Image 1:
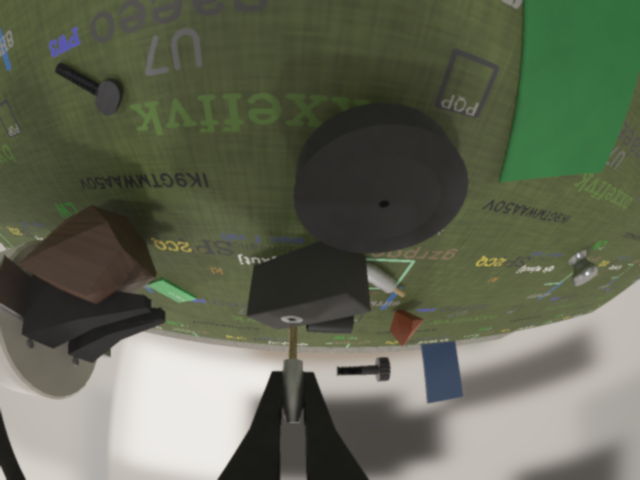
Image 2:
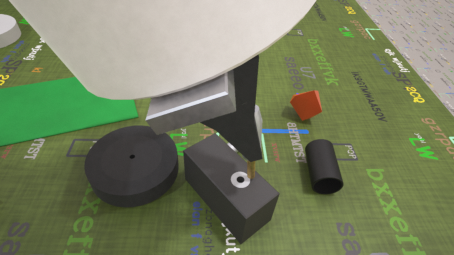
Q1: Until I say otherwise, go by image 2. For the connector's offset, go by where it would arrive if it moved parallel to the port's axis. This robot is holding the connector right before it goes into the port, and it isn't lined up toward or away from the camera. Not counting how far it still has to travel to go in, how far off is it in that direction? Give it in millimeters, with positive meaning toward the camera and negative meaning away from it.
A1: -1.9 mm
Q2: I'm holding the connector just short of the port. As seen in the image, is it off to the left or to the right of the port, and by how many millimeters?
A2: To the right, 5.2 mm
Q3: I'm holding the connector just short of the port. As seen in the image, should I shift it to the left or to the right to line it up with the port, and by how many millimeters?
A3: To the left, 5.2 mm
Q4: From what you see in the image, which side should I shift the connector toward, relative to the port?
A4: The left
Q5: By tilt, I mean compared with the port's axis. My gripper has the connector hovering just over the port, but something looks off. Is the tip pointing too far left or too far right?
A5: Too far right.
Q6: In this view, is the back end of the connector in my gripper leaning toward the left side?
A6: Yes
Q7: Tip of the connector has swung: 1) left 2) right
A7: 2
